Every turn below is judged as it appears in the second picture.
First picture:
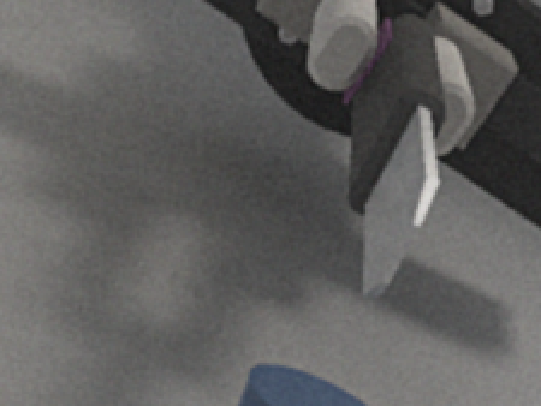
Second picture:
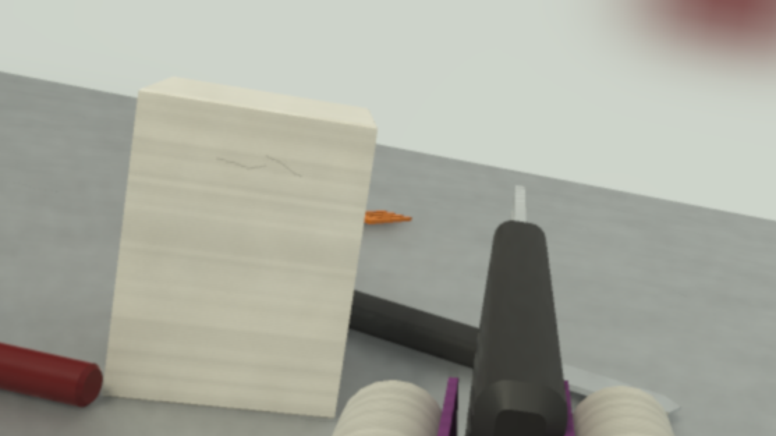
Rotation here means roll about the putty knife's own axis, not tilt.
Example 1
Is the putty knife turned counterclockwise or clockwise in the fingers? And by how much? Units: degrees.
clockwise, 7°

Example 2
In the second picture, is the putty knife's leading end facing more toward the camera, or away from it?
away

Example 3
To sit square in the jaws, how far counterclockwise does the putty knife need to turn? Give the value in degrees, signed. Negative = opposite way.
7
